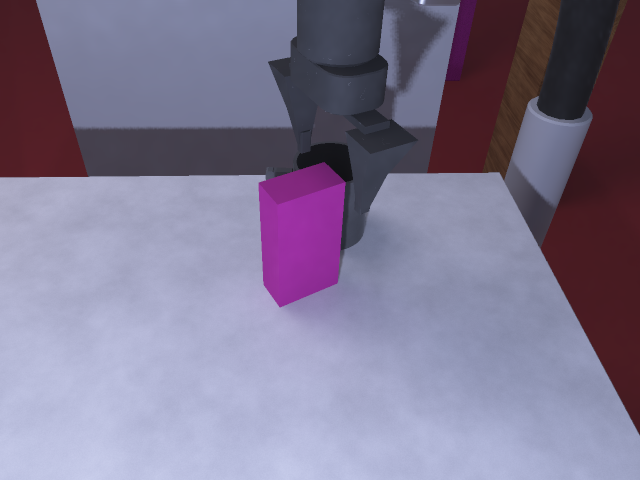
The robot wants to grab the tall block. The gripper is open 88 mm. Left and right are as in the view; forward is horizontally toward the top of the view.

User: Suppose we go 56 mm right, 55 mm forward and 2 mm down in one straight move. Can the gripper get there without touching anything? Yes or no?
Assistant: Yes
